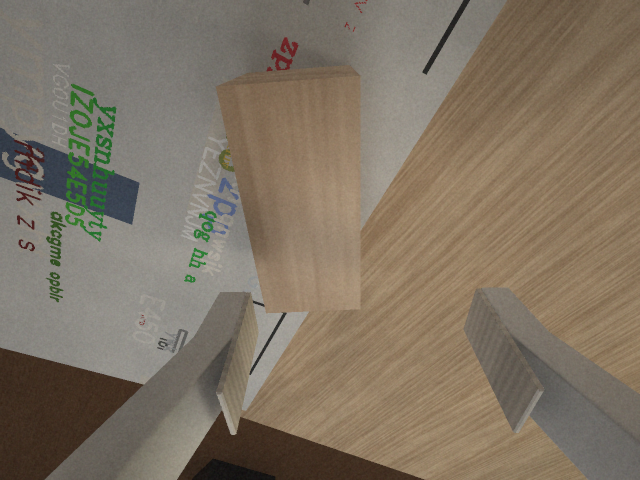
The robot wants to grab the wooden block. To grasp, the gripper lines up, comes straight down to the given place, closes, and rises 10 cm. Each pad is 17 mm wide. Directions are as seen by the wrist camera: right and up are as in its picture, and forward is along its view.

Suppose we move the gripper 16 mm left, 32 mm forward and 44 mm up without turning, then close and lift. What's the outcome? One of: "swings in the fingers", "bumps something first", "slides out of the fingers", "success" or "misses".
success
